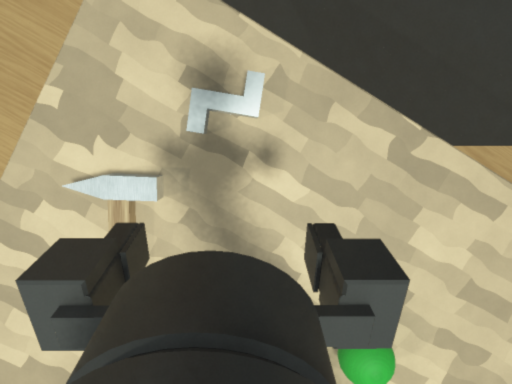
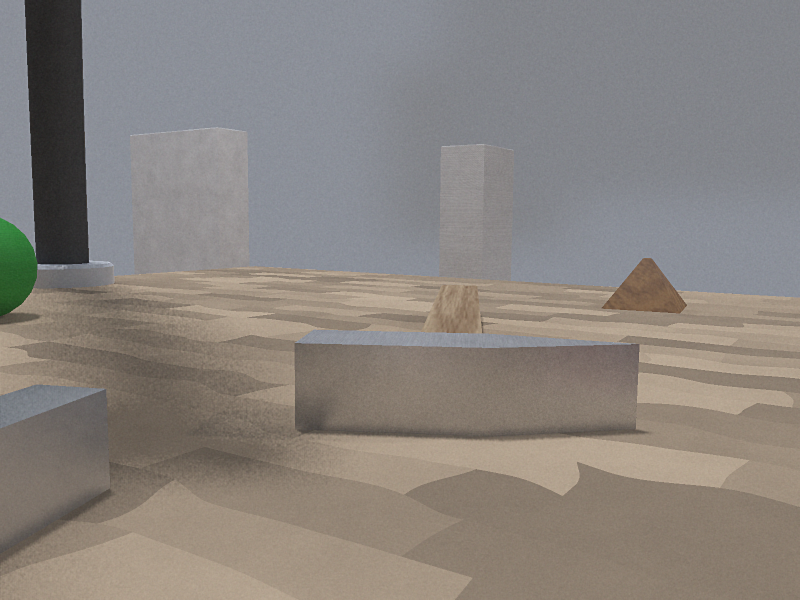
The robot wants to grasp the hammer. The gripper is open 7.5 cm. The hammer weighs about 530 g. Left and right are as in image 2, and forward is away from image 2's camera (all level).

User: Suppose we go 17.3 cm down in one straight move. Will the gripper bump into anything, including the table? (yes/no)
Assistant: no
